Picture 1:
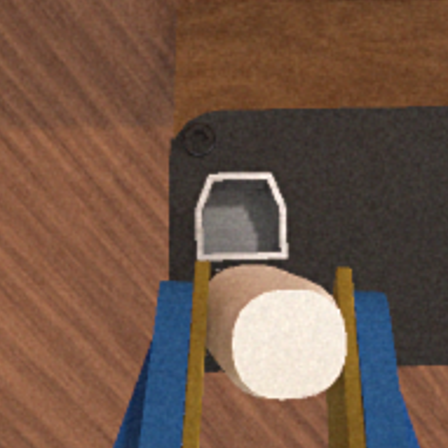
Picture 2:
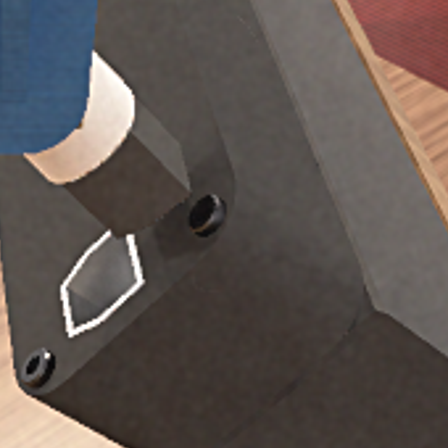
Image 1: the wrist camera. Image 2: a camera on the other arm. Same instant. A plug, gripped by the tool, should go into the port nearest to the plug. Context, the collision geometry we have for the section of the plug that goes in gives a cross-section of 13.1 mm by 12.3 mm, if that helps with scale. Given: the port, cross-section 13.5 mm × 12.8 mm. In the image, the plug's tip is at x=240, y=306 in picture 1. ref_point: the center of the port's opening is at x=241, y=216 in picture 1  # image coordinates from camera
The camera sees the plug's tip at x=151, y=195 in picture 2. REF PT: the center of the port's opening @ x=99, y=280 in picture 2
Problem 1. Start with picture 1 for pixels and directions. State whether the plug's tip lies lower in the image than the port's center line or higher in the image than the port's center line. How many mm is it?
15.5 mm lower
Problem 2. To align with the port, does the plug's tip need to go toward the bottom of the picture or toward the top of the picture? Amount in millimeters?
15.5 mm up
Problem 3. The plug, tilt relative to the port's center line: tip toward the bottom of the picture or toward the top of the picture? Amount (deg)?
7° up
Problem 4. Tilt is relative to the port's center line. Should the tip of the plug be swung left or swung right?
It should be swung right.
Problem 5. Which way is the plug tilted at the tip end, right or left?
Left
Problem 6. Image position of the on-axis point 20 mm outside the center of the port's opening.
x=245, y=200
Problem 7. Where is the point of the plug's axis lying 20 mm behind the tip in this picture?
x=257, y=319
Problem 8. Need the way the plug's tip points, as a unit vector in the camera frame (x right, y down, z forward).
[-0.16, 0.11, 0.98]
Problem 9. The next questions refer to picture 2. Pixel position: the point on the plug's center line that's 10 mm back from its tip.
x=103, y=148
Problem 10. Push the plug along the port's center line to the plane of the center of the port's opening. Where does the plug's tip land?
x=176, y=213
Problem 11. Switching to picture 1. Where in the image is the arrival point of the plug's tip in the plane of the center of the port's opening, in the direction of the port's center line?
x=239, y=307
